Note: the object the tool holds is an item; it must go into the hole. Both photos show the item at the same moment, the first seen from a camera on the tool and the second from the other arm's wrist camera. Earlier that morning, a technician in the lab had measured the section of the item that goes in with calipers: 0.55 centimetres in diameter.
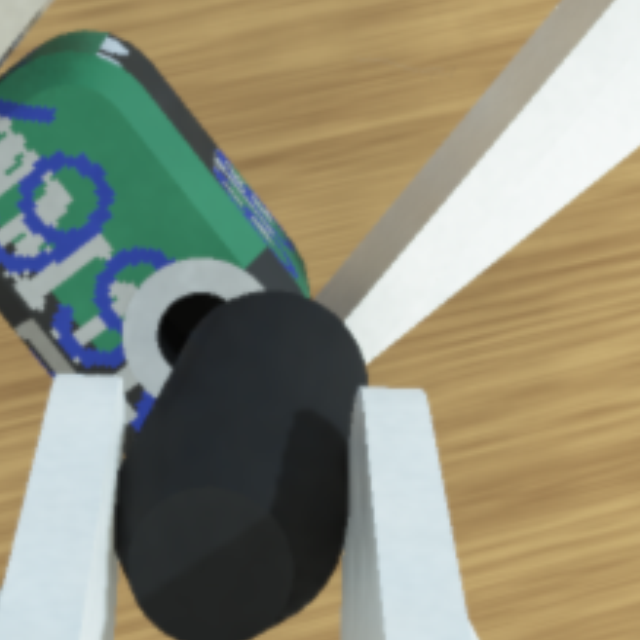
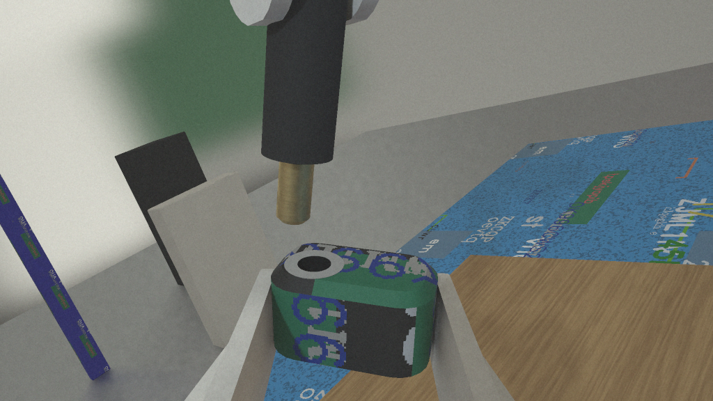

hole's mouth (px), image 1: (201, 335)
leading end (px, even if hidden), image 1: (287, 341)
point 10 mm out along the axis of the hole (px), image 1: (197, 373)
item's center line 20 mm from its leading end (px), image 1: (258, 425)
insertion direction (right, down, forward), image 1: [-0.02, -0.13, 0.99]
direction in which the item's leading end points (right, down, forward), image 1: [0.08, -0.11, 0.99]
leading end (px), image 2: (292, 220)
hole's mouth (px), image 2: (314, 263)
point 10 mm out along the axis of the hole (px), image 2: (313, 212)
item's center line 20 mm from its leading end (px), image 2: (301, 96)
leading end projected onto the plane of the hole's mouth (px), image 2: (294, 278)
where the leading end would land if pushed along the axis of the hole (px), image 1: (284, 302)

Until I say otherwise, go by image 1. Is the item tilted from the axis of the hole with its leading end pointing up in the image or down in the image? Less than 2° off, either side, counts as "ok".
ok

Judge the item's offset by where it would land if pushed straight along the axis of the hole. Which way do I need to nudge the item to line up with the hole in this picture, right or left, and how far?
Left, 5.7 mm

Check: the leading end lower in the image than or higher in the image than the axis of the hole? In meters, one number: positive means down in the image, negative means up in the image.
-0.0023

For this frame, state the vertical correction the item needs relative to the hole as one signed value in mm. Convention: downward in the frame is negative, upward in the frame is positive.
-2.3 mm

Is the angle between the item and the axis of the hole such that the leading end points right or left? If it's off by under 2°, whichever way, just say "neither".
right

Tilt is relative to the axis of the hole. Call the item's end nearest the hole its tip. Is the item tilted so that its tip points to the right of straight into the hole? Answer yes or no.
yes
